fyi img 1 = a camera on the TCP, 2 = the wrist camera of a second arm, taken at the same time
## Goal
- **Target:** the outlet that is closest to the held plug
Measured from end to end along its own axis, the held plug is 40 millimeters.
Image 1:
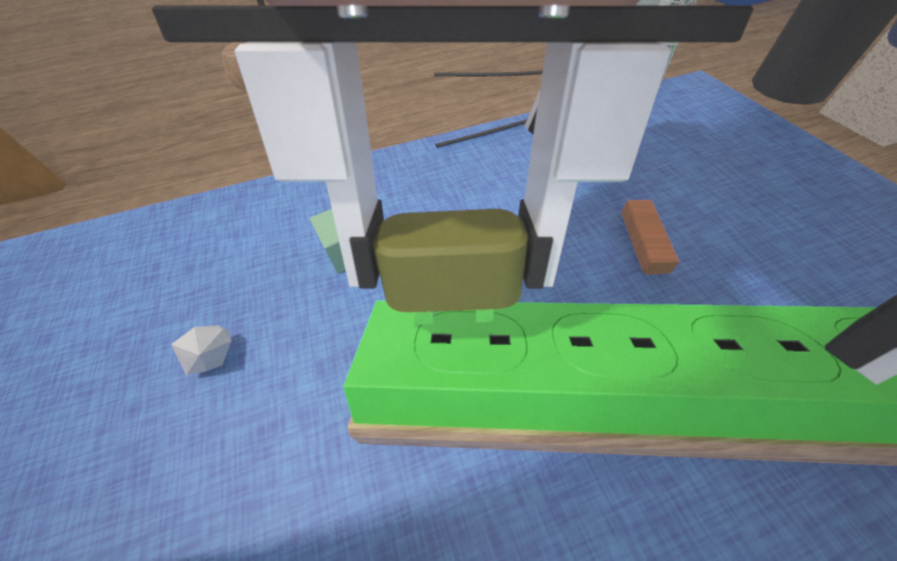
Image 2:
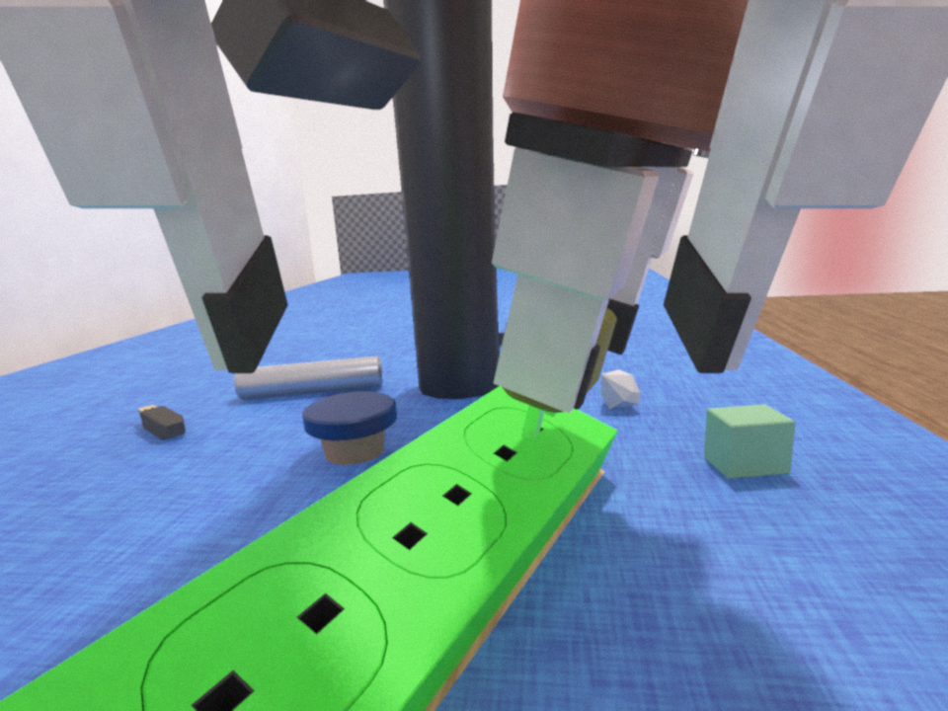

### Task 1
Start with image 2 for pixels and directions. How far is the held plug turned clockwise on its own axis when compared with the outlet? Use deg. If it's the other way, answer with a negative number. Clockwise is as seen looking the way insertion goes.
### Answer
-3
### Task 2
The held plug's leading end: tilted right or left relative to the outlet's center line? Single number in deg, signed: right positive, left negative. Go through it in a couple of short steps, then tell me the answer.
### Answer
Leading end at (541, 424)
10 mm back along its center line: (548, 398)
If it were straight, that would be at (550, 399)
The difference has a component of 3.0 px left
At about 3.03 px/mm, that's 3.0 / 3.03 = 1.0 mm
Its back end leans asin(1.0 / 10) = 6° that way, so its leading end points right
Answer: 6
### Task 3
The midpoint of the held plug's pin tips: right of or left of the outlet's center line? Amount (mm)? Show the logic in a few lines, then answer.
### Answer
Leading end at (541, 424), outlet at (519, 440)
Gap along the axis ≈ 6.2 mm
Pushed straight in, it lands at (535, 438)
Its miss has a component of 14.2 px right
Scale that way ≈ 2.95 px/mm
Offset = 14.2 / 2.95 = 4.8 mm
Answer: Right, 4.8 mm
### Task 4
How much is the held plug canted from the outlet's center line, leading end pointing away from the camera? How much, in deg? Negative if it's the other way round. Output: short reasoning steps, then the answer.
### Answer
If it were straight, the held plug would be seen about 61° from end-on
It's seen about 64° from end-on
Its back end leans 64 - 61 = 3° away from the camera, so its leading end points toward the camera
Answer: -3
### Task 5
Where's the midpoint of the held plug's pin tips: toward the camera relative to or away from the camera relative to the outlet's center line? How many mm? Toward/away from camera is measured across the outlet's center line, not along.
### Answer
Away, 4.8 mm
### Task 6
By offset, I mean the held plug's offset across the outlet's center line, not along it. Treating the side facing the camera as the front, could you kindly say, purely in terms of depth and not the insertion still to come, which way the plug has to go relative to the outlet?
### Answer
Toward the front
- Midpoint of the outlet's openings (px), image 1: (470, 339)
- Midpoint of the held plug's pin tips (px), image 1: (454, 320)
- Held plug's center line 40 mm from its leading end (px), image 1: (449, 227)
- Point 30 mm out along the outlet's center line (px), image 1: (471, 271)
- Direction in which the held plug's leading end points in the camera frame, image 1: [0.05, 0.77, 0.63]
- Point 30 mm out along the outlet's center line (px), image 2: (548, 363)
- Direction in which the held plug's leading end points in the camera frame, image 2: [-0.18, 0.91, 0.36]
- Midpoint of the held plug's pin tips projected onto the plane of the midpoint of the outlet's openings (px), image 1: (455, 332)
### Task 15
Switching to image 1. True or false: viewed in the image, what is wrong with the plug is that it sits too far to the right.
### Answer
False
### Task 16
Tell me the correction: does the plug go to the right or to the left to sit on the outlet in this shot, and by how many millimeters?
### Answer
To the right, 5.8 millimeters
